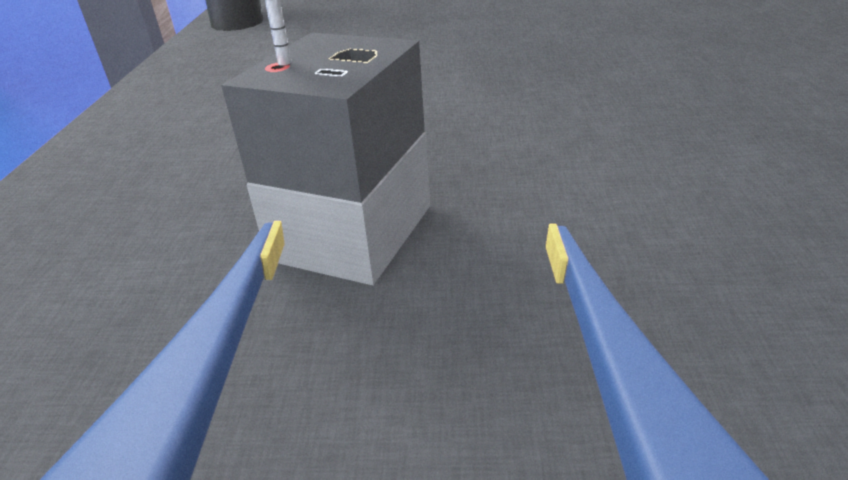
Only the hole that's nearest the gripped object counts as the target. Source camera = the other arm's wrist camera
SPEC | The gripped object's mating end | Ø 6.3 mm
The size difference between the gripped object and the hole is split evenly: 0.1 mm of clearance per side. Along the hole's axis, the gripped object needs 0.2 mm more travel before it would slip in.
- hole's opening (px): (277, 67)
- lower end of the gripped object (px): (285, 64)
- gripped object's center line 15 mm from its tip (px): (278, 31)
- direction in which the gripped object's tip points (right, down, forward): [0.06, 0.81, 0.59]
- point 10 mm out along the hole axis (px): (273, 45)
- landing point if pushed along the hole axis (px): (285, 64)
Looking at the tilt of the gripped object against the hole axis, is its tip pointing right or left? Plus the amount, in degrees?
0°
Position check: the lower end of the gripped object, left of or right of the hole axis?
right
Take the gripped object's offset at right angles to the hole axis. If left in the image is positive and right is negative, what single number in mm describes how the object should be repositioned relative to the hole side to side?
+4 mm
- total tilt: 0°
